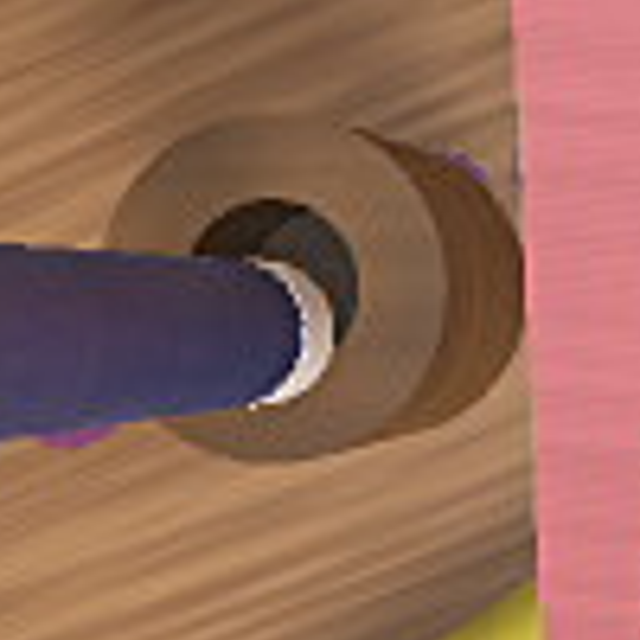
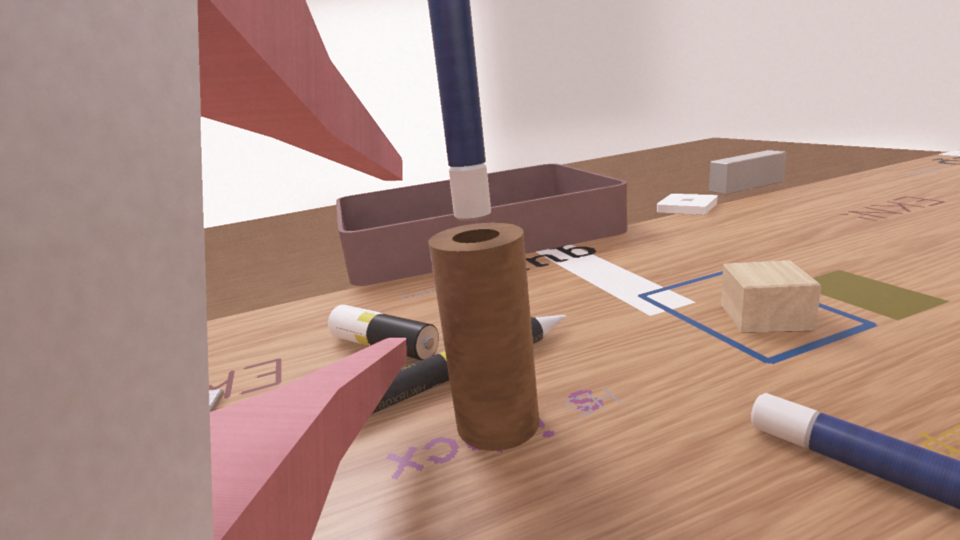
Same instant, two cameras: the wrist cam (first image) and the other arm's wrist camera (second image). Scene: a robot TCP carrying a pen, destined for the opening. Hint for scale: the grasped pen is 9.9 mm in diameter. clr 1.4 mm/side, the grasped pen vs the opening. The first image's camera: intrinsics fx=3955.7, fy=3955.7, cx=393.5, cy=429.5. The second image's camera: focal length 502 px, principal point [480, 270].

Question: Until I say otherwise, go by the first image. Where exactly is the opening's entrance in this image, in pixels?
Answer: [270, 288]
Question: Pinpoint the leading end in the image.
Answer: [266, 331]
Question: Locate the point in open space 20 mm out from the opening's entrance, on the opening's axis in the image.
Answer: [221, 286]
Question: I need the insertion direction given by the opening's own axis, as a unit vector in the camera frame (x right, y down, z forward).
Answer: [0.13, -0.03, 0.99]
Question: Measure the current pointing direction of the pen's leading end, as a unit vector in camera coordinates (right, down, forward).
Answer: [0.14, -0.03, 0.99]
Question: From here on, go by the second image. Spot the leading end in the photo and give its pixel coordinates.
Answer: [473, 217]
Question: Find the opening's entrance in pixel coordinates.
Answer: [475, 235]
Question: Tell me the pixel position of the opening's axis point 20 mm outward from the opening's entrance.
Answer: [466, 159]
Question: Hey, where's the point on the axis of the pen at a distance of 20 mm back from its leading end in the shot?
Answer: [464, 140]
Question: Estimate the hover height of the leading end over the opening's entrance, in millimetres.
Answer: 4 mm
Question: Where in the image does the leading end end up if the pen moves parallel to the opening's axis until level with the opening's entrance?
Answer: [474, 232]
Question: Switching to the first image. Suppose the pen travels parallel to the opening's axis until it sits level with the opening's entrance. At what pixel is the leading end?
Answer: [276, 331]
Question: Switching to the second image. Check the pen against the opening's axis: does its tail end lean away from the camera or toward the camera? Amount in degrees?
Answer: 0°
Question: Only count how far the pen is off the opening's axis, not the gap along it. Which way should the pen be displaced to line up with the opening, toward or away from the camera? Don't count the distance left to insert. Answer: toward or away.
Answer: toward
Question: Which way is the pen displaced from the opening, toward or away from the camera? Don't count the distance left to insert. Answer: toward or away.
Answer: away
